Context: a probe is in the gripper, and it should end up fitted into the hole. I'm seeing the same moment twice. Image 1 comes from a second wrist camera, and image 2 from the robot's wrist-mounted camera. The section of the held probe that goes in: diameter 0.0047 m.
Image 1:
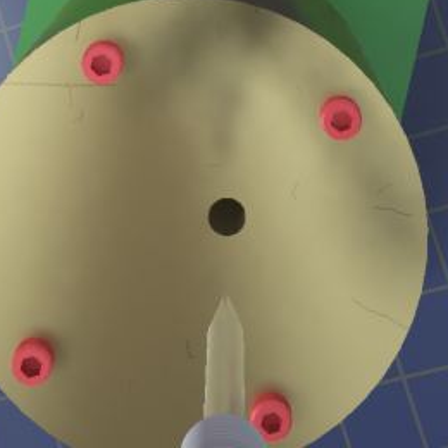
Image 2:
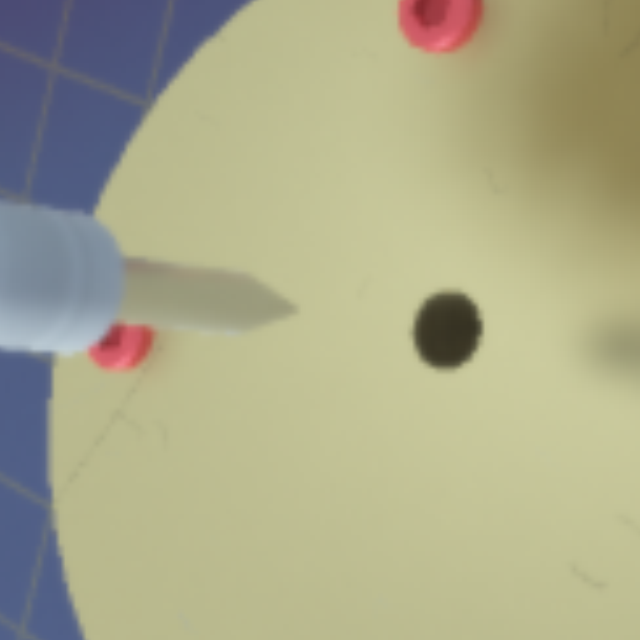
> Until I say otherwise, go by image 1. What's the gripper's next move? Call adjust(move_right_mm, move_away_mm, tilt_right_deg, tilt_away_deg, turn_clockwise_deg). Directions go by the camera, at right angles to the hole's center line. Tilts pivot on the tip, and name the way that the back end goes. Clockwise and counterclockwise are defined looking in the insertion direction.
adjust(0.0, 0.2, 0, 0, 0)
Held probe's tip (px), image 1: (226, 296)
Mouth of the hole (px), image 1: (227, 216)
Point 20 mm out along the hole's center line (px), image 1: (225, 299)
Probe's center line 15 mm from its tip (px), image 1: (224, 382)
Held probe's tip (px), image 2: (294, 310)
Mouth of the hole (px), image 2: (447, 330)
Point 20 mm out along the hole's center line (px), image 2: (295, 312)
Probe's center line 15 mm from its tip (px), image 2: (165, 294)
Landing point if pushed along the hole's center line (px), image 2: (445, 328)
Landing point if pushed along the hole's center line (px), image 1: (227, 215)
